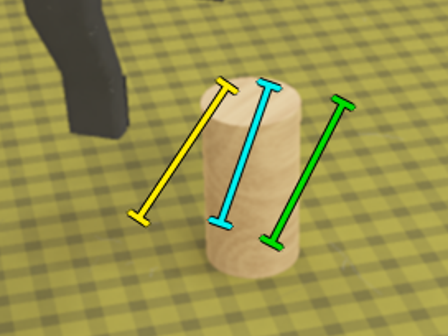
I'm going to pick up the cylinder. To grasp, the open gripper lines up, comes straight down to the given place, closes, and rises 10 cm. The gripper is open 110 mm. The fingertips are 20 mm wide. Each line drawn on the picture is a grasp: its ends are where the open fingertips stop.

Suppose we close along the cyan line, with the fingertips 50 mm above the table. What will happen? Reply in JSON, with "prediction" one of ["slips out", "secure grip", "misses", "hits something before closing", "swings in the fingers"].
{"prediction": "secure grip"}
